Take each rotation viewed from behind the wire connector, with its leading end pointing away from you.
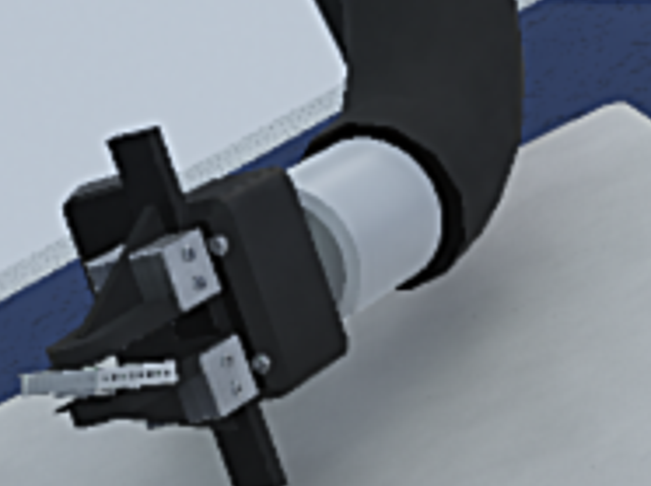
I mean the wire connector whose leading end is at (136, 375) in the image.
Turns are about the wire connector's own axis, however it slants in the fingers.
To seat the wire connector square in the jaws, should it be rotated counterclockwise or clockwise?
clockwise
